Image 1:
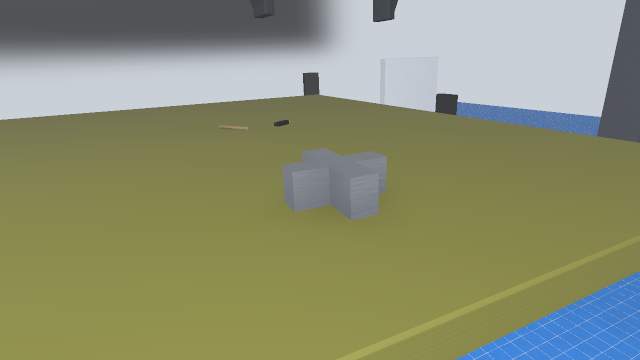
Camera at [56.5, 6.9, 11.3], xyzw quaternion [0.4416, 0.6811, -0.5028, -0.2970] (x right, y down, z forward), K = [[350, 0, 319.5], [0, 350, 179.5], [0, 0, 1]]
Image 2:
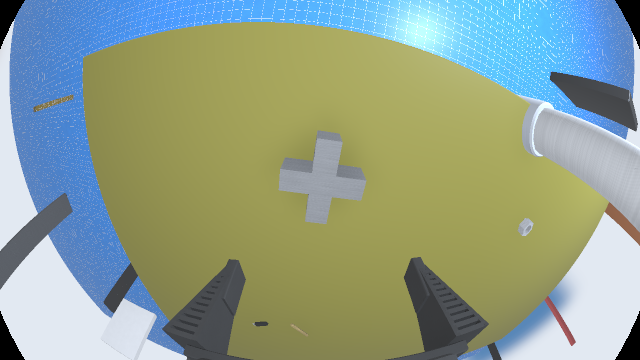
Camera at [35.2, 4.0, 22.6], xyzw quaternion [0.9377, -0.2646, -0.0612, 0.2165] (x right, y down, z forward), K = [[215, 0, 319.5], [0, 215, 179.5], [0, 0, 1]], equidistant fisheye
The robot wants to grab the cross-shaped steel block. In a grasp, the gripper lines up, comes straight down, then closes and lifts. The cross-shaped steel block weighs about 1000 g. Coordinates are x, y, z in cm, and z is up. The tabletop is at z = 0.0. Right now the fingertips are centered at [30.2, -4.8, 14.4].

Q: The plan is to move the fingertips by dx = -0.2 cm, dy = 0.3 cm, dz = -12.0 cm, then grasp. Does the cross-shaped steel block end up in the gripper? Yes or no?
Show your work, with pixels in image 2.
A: Open fingertips: [272, 181] and [367, 180]
Their height above the table: 2.4 cm
Way in: clear.
The fingers overlap it by 0.9 cm from their tips.
Width at the pads: 8.9 cm
Once gripped, the pads press on it head-on.
Weight: about 1000 g
Center of mass: [322, 178], 0.2 cm horizontally from the middle of where it's gripped
The pads can hold that.
Answer: Yes

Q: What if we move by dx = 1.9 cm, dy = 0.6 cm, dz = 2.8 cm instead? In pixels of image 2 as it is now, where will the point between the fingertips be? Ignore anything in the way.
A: [357, 298]

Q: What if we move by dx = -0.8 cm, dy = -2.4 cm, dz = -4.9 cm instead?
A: [330, 247]
